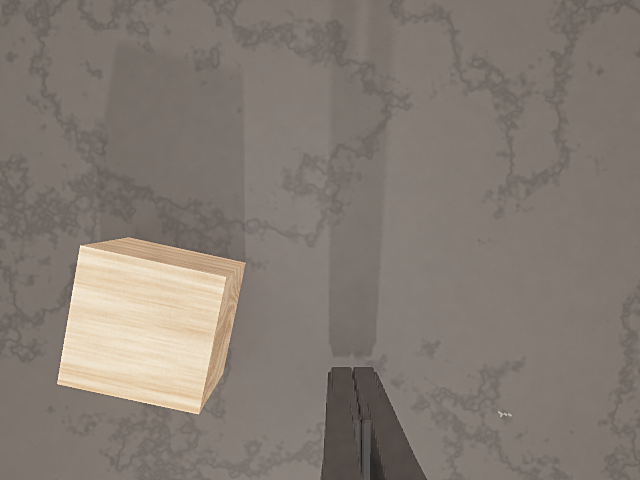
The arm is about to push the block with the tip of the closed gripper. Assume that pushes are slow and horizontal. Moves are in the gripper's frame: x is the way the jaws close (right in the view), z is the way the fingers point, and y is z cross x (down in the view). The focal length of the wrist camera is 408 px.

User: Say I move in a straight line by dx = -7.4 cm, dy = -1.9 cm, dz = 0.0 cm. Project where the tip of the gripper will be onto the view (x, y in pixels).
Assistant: (145, 343)

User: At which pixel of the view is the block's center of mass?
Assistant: (160, 317)

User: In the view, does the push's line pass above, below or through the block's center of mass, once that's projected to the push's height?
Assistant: Below it

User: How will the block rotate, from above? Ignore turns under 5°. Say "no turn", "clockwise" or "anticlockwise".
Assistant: clockwise
